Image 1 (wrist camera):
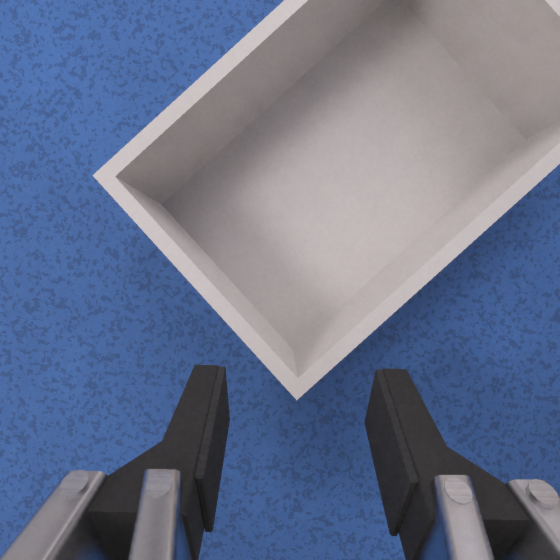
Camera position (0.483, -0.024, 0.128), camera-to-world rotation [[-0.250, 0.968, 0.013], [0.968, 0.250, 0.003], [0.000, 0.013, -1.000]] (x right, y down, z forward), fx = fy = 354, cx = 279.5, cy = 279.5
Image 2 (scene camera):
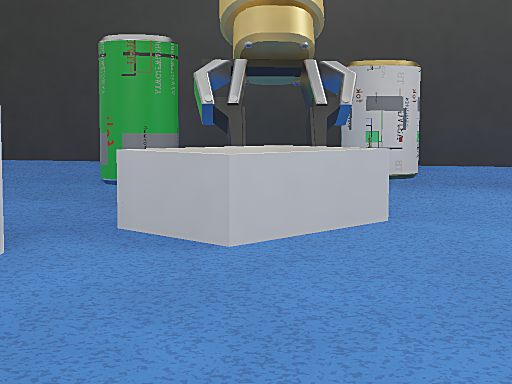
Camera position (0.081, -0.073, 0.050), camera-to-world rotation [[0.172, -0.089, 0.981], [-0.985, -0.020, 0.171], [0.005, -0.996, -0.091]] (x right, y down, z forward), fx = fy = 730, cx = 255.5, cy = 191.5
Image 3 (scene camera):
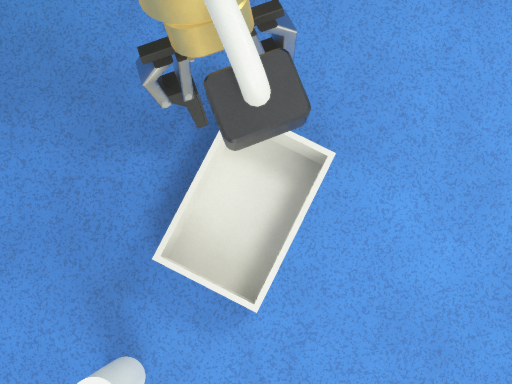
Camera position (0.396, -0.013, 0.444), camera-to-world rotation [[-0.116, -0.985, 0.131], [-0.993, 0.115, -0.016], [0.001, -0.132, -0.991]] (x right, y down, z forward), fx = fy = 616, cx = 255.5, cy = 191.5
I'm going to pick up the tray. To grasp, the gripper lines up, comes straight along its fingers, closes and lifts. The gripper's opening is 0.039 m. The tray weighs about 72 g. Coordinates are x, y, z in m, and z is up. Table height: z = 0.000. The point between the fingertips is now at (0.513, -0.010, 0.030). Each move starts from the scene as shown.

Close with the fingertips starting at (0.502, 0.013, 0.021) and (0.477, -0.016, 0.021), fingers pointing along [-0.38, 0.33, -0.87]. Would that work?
Yes.

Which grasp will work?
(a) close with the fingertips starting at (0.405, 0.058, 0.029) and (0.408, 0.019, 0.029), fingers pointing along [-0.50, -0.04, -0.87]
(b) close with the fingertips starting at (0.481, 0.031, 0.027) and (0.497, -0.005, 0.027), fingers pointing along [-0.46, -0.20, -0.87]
(a)

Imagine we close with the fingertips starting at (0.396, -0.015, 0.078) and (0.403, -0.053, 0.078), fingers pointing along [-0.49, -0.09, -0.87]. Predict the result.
The fingers miss it, and close on air.

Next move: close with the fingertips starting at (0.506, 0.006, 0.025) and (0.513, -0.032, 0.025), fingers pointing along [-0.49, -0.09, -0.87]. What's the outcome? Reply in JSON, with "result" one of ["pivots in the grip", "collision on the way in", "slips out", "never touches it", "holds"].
{"result": "slips out"}

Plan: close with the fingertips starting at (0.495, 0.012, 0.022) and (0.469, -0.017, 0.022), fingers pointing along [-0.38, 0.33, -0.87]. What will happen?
It's held firmly, and lifts cleanly.

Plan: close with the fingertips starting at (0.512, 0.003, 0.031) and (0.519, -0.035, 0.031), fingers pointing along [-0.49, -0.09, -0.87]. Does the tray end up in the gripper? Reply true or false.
false

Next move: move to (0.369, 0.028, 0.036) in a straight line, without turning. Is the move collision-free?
No

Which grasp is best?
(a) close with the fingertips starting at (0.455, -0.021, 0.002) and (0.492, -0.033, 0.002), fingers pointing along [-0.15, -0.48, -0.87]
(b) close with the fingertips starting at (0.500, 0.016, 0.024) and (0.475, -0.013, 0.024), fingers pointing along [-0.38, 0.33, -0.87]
(b)

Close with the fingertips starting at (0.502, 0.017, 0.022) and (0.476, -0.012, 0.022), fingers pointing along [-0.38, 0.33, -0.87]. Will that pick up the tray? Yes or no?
Yes
